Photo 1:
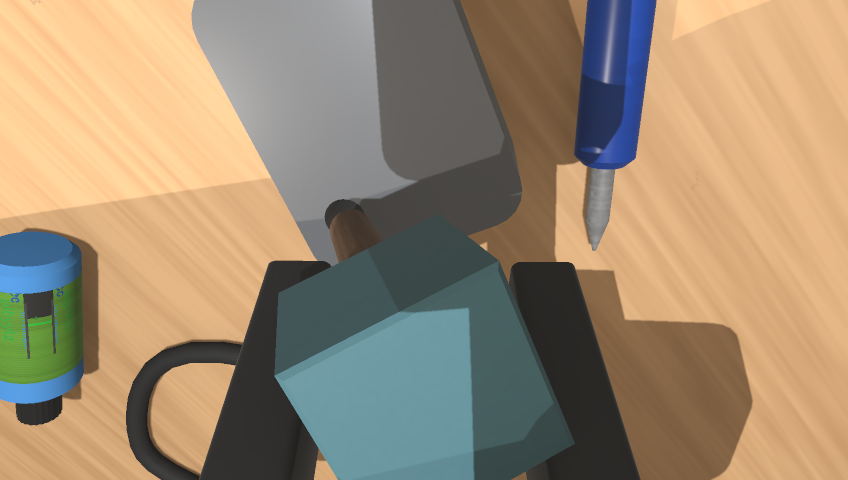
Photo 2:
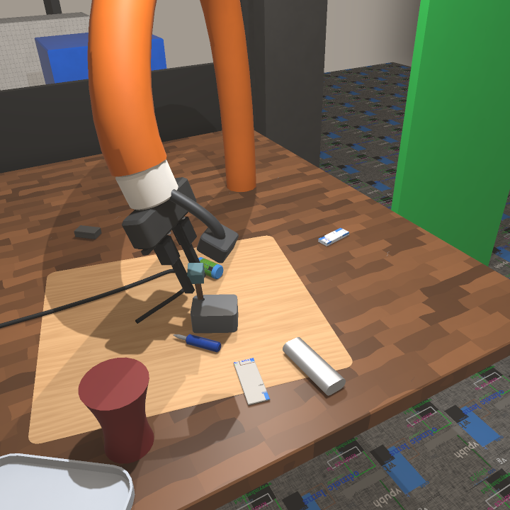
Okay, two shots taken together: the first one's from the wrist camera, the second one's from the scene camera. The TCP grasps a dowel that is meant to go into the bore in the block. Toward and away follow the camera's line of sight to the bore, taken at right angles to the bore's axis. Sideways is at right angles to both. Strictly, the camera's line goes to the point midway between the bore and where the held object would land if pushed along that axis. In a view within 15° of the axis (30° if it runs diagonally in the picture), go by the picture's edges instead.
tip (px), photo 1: [351, 230]
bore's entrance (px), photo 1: [345, 219]
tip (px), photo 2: [200, 297]
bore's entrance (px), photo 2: [201, 299]
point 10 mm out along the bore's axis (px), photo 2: [200, 293]
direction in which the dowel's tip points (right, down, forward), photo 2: [0.01, 0.60, 0.80]
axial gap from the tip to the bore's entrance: 5.4 mm
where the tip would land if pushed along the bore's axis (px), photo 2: [200, 300]
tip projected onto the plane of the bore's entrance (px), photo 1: [356, 220]
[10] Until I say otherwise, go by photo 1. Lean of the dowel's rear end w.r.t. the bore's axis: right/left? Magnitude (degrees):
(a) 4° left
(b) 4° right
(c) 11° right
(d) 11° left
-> c
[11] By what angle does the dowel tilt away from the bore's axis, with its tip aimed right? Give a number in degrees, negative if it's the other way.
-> -11
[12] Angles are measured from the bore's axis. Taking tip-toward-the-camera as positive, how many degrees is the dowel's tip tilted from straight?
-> -18 degrees
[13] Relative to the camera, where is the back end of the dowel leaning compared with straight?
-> Toward the camera
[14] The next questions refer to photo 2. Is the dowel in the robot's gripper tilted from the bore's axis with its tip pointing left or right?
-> right
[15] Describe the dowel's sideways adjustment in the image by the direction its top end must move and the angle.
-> Right, 2°
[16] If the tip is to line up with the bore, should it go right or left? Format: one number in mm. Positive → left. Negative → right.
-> -1.4
